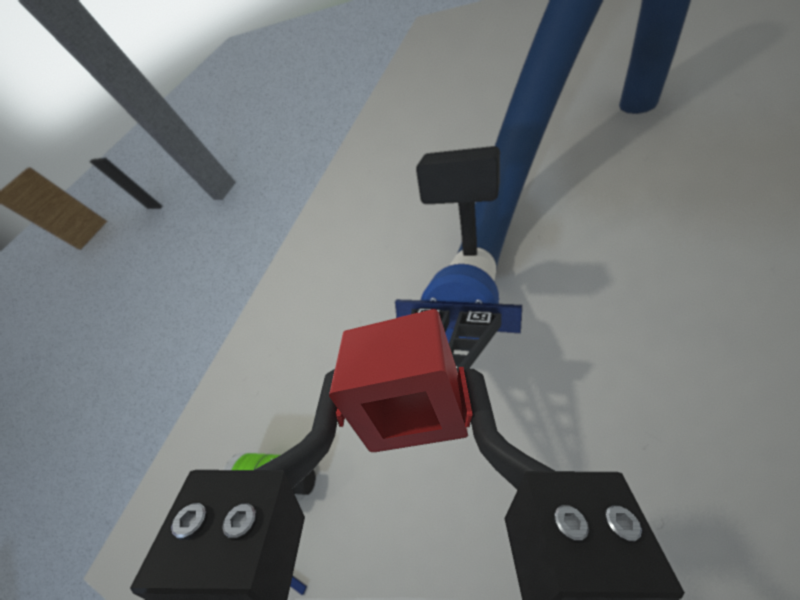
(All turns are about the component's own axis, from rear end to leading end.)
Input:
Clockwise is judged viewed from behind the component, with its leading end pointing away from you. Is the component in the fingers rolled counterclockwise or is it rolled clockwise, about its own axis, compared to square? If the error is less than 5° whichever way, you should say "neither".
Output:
counterclockwise
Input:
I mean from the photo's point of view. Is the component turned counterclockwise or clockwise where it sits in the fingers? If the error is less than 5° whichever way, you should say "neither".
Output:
counterclockwise
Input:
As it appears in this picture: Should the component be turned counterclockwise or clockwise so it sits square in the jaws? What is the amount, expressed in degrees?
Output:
clockwise, 17°
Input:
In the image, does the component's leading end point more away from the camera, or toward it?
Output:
away
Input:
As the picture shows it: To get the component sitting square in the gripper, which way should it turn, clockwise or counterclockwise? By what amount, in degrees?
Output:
clockwise, 17°
